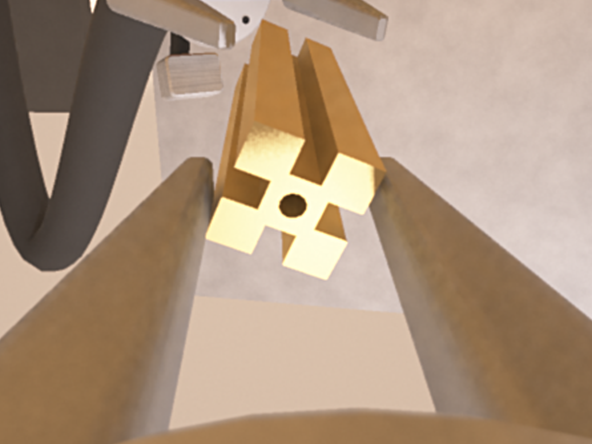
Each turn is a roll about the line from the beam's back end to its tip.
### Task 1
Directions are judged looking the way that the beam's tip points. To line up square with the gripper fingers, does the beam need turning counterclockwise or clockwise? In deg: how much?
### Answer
Counterclockwise, 22 degrees
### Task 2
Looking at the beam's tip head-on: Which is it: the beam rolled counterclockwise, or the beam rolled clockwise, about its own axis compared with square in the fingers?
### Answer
Counterclockwise
